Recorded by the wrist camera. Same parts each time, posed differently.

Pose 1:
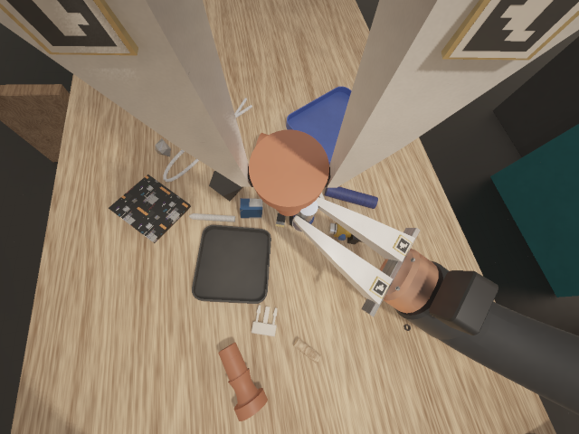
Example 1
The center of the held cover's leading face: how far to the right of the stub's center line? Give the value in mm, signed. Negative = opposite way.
-19

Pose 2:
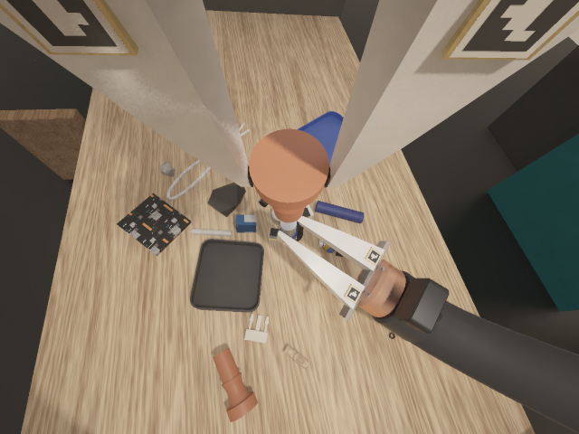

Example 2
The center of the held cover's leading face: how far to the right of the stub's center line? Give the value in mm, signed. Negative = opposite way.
0

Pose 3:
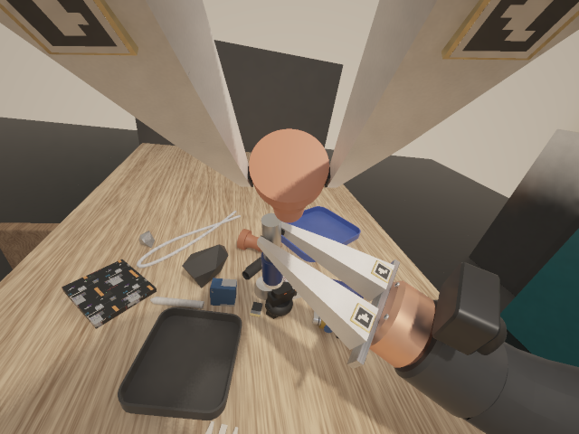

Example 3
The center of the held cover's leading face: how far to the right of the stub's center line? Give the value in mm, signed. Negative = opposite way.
16

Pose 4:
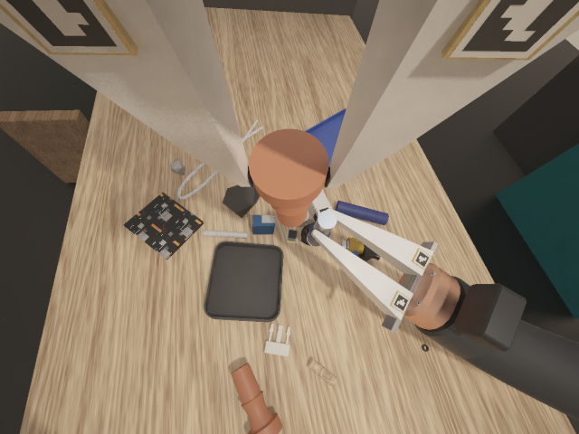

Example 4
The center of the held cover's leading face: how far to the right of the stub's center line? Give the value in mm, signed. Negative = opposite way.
-33

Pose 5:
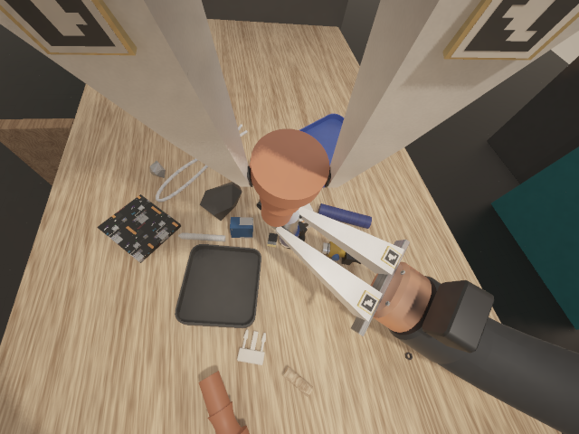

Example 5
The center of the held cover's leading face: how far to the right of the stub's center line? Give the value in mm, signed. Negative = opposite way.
-11

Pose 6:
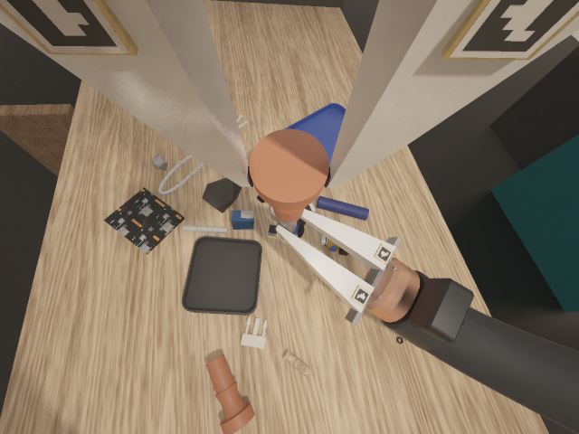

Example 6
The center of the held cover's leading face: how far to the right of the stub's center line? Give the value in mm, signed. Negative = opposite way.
0

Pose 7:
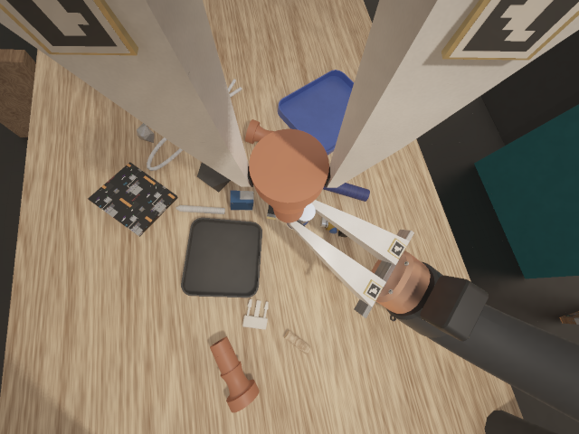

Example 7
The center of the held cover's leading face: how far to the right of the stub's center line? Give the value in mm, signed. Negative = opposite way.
-16

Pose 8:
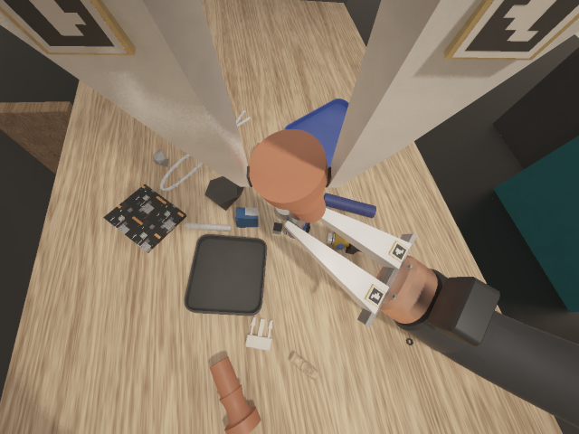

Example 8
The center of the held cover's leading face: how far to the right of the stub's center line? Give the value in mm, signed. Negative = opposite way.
9
